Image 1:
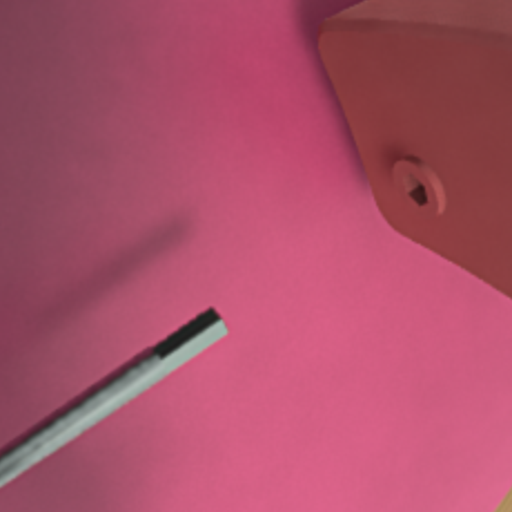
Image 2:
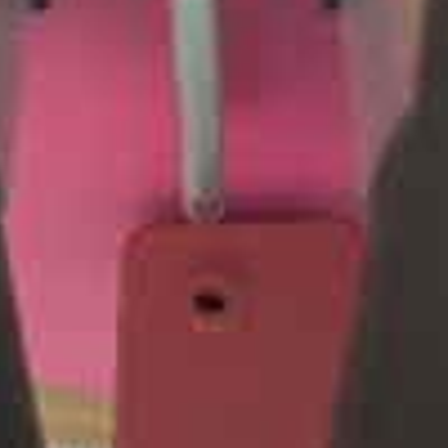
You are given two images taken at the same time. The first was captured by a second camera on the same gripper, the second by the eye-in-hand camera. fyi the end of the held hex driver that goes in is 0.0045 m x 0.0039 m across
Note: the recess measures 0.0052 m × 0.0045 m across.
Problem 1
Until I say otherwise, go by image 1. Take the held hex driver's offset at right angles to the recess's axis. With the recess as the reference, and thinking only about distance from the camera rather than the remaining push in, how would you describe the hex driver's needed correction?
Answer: Closer to the camera
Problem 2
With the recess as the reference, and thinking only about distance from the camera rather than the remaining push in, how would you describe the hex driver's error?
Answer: Further from the camera than the target
